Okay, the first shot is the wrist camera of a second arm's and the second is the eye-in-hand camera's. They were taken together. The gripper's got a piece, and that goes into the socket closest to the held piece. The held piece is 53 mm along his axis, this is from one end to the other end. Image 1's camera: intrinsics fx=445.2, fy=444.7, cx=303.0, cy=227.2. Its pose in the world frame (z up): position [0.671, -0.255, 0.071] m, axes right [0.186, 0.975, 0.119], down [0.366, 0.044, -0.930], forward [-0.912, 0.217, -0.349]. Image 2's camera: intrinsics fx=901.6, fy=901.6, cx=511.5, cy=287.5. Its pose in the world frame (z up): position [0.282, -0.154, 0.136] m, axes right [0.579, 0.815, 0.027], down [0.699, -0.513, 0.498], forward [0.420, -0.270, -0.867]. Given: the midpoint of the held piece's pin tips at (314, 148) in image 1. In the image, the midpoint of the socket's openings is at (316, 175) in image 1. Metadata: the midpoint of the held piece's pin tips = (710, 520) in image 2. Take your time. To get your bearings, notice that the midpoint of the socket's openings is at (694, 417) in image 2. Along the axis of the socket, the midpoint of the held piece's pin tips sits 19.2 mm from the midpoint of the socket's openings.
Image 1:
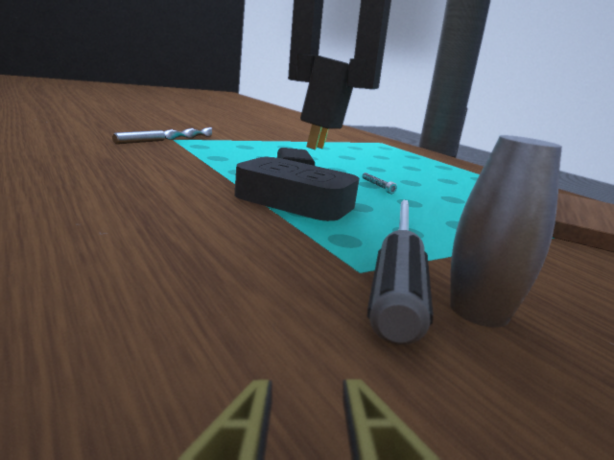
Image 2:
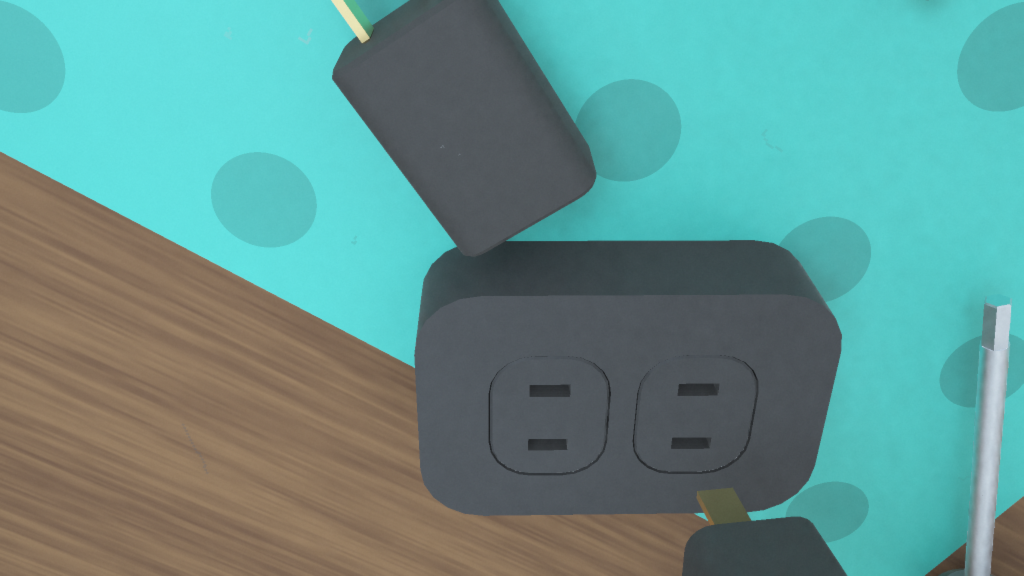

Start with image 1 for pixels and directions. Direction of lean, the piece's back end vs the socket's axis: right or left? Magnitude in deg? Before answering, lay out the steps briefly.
Tip at (314, 148)
50 mm back along its center line: (336, 67)
If it were straight, that would be at (325, 65)
The difference has a component of 11.1 px right
At about 1.67 px/mm, that's 11.1 / 1.67 = 6.6 mm
Its back end leans asin(6.6 / 50) = 8° that way, so its tip points left
=> right, 8 deg

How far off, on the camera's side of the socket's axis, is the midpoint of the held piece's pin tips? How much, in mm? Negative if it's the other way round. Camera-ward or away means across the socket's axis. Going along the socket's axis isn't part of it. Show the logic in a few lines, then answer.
Image 1: tip at (314, 148), socket at (316, 175)
Image 2: tip at (710, 520), socket at (694, 417)
Let g be the gap along the axis, d the offset away from image 1's camera, and s the offset to the right in image 1
s ≈ -3.1 mm
In image 1 it looks 17.0 mm out along the axis: 0.97 g + 0.23 d = 17.0
In image 2 it looks 17.8 mm out along the axis: 0.64 g - 0.77 d - 0.02 s = 17.8
Solving: g = 19.2 mm, d = -7.1 mm
=> 7.1

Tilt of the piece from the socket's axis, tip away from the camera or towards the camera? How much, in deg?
towards, 2 deg

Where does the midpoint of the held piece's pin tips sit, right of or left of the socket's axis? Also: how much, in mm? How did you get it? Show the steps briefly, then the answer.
Tip at (314, 148), socket at (316, 175)
Gap along the axis ≈ 19.2 mm
Pushed straight in, it lands at (310, 177)
Its miss has a component of 4.8 px left
Scale that way ≈ 1.52 px/mm
Offset = 4.8 / 1.52 = 3.2 mm
=> left, 3.2 mm
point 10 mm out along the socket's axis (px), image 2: (705, 451)
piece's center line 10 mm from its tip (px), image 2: (730, 560)
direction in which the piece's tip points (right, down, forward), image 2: [-0.14, -0.43, 0.89]
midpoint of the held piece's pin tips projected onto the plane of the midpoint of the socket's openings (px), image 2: (688, 448)

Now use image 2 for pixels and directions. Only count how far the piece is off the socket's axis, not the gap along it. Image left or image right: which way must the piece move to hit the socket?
Image right
